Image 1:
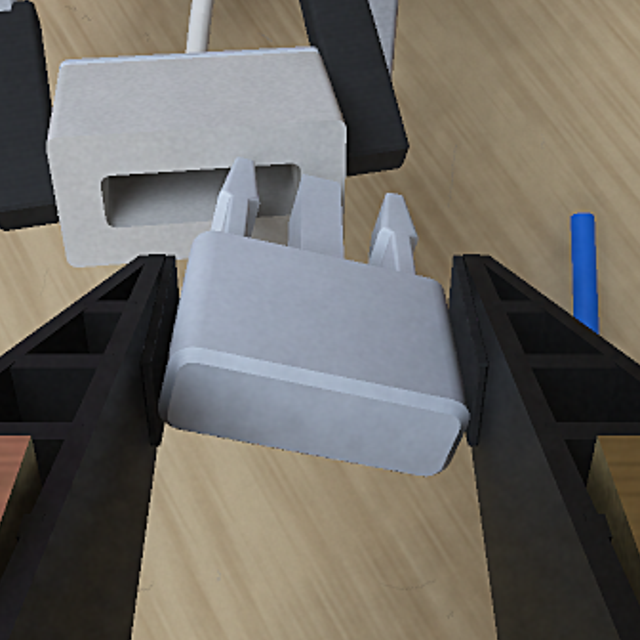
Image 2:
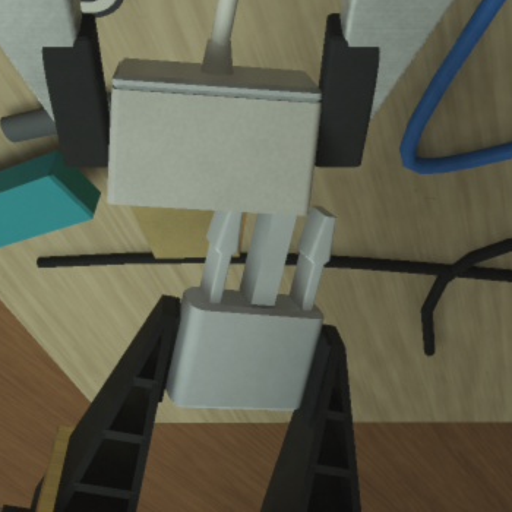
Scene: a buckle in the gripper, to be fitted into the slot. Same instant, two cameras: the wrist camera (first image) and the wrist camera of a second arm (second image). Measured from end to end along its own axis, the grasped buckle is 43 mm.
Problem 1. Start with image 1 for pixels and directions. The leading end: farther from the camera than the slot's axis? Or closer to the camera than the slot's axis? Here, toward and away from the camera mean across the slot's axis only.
farther

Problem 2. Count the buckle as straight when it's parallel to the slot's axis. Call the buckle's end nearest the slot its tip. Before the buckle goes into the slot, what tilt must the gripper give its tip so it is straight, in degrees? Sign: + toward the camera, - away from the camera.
+4°

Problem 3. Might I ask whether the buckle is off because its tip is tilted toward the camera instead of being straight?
No

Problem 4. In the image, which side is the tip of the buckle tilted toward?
Right

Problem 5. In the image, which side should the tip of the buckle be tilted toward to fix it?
Left

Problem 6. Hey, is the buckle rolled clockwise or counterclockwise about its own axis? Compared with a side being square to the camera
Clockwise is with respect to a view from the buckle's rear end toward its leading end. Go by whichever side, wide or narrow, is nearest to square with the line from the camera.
clockwise

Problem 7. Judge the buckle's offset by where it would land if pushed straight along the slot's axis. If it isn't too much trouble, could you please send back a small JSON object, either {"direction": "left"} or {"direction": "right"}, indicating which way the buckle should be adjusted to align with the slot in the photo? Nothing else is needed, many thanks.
{"direction": "left"}

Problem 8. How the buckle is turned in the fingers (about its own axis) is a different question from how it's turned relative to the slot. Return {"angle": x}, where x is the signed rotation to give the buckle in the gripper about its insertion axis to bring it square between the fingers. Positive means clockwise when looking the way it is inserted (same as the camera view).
{"angle": -15}

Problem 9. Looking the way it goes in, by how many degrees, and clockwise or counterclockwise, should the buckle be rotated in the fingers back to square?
It should be rotated 15° counterclockwise back to square.

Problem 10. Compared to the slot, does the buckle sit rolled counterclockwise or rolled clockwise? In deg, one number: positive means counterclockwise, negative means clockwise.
-15

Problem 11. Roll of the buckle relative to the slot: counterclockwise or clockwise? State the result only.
clockwise
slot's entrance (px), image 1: (203,195)
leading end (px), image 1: (314,200)
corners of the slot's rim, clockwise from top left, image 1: (99,176), (301,162), (301,214), (107,228)
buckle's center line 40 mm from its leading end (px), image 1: (314,400)
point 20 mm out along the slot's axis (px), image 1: (211,287)
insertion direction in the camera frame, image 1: [-0.14, -0.59, 0.79]
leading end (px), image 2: (278,205)
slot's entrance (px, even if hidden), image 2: (207,193)
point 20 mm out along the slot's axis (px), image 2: (199,286)
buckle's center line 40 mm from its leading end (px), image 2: (234,385)
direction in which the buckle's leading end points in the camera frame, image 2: [0.22, -0.95, -0.21]
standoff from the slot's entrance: 2 mm
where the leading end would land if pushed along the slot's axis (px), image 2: (279,196)
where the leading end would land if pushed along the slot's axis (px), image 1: (312,192)

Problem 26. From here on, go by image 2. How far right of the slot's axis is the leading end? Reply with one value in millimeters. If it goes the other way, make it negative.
14

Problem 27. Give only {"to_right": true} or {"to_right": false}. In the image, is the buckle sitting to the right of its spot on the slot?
{"to_right": true}
